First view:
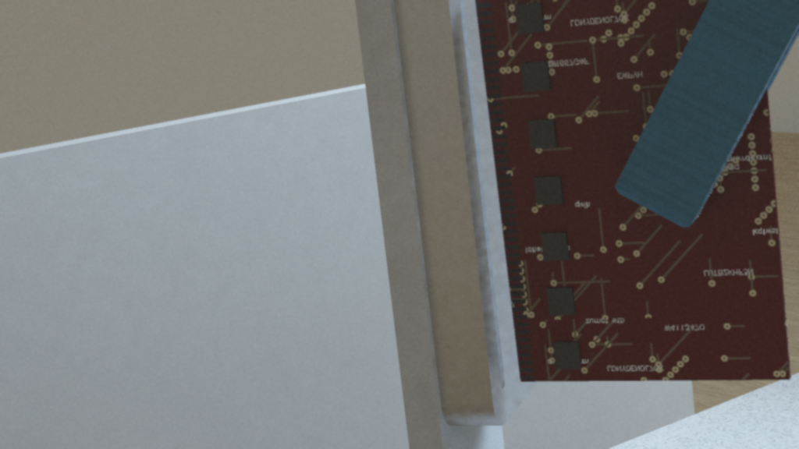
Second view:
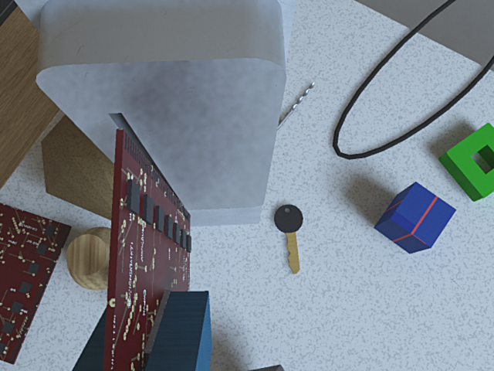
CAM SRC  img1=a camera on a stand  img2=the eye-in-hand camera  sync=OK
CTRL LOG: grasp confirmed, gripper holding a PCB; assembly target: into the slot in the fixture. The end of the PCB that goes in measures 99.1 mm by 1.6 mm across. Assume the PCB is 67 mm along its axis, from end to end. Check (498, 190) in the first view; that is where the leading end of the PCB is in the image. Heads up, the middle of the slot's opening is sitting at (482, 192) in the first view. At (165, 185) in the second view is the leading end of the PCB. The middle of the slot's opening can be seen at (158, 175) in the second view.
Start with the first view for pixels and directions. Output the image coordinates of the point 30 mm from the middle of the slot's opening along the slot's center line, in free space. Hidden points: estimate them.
(602, 185)
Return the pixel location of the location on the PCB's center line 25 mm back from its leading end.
(597, 184)
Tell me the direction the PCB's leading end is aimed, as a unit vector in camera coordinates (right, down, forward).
[-0.93, 0.04, 0.37]
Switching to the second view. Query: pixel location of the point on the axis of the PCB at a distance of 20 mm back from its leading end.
(164, 249)
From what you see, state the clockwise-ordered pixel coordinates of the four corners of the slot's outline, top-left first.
(109, 116), (123, 115), (183, 205), (176, 205)
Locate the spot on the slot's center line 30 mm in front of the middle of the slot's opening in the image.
(158, 271)
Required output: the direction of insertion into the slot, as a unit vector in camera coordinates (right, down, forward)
[-0.04, -0.97, 0.24]
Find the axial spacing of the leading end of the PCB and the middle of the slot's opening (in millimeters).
3.4 mm
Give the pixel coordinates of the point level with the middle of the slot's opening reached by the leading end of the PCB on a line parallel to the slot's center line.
(165, 175)
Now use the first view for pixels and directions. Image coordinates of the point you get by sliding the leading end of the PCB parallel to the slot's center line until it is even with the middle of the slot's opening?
(484, 190)
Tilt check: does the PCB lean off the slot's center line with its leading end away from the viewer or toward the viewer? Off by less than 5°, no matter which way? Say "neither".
neither
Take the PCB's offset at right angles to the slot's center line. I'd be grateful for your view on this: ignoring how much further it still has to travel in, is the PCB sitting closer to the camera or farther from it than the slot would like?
farther
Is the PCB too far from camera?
Yes
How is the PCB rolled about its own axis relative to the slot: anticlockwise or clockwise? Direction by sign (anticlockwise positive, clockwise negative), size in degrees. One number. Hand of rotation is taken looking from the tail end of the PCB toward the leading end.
+1.3
